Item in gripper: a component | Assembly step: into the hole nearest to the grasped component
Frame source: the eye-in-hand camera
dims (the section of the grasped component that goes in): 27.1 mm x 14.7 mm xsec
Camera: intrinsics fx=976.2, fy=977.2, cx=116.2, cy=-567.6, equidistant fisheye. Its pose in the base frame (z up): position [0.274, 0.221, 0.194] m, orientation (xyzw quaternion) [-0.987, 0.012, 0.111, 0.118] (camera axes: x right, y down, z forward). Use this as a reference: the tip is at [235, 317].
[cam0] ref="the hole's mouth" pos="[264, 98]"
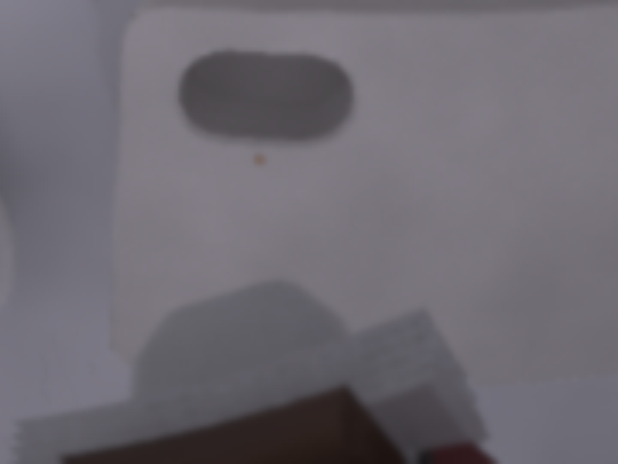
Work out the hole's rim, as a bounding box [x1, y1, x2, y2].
[177, 52, 353, 142]

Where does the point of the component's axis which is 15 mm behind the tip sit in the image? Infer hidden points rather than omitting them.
[244, 405]

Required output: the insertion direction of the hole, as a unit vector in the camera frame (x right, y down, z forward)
[0.22, 0.23, 0.95]

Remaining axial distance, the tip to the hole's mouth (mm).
50.4 mm

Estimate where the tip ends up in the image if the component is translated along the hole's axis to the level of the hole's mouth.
[269, 147]

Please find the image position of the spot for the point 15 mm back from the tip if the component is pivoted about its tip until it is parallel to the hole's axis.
[218, 389]

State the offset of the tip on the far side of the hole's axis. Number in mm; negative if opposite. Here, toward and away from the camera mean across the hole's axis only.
9.5

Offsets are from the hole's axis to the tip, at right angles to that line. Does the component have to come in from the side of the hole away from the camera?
Yes

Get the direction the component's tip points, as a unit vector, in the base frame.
[-0.20, 0.21, -0.96]

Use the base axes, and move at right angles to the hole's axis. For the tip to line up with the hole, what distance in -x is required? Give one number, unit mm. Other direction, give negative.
1.2

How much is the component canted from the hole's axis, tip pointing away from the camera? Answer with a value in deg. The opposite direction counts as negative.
-11

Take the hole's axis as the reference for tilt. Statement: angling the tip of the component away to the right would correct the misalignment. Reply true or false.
true

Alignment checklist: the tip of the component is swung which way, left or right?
left

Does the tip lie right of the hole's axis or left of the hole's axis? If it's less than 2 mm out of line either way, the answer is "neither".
Right

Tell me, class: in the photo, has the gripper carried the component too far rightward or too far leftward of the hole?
It has carried it too far rightward.

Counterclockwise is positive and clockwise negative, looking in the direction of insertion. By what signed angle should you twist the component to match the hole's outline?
-26°
